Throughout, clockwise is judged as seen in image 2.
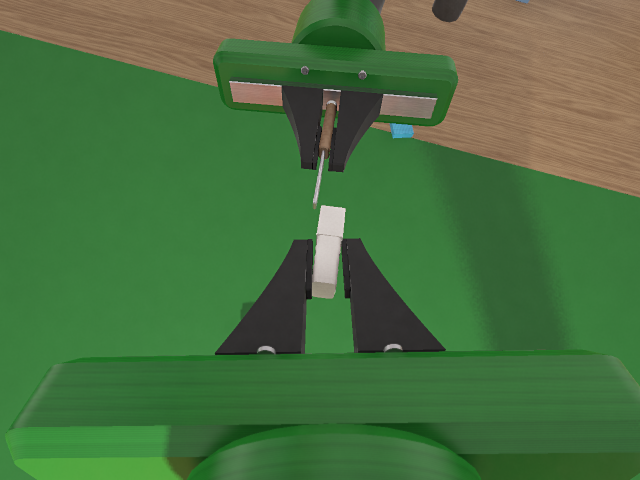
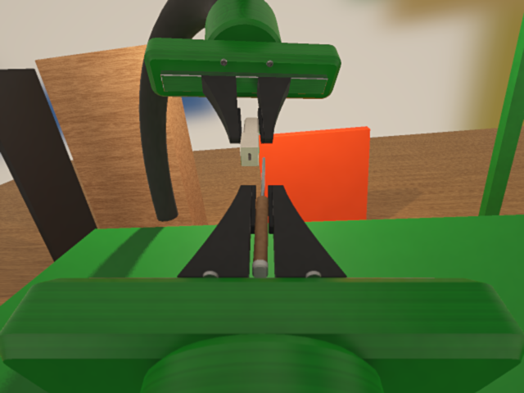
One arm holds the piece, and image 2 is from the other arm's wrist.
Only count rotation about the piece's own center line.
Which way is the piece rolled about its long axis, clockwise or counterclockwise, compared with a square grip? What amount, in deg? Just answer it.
5° counterclockwise
